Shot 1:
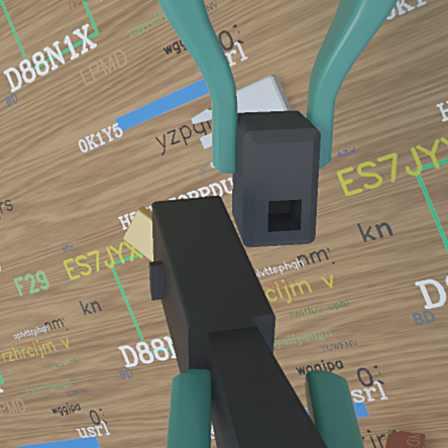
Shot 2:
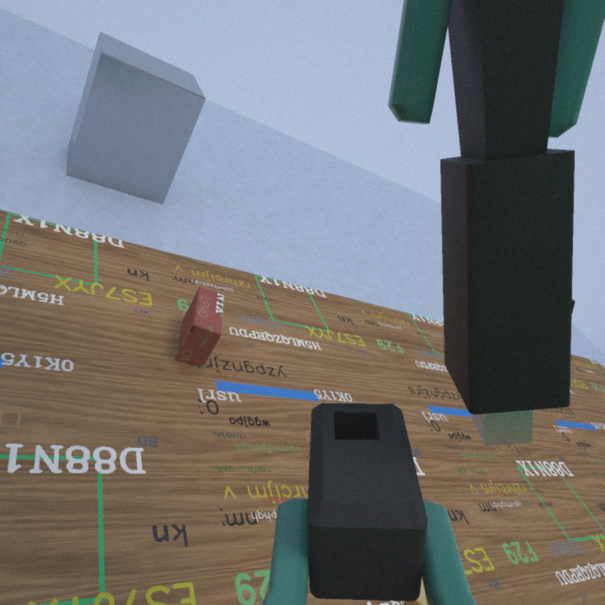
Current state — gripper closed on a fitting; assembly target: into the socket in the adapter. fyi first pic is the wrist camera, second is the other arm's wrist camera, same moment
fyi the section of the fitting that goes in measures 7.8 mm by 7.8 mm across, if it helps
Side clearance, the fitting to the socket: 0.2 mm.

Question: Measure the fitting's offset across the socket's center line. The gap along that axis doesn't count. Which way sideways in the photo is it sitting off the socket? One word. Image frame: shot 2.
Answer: right
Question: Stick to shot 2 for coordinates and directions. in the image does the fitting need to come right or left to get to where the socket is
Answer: left
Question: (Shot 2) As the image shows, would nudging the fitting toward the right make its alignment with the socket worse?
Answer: Yes
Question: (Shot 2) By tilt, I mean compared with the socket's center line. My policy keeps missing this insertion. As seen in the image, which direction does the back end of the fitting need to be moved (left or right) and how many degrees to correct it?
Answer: Right, 7 degrees
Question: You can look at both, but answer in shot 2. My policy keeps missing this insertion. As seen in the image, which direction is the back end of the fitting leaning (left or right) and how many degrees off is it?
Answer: Left, 7 degrees
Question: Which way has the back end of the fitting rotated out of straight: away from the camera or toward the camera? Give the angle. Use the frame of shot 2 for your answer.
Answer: Away from the camera, 4°
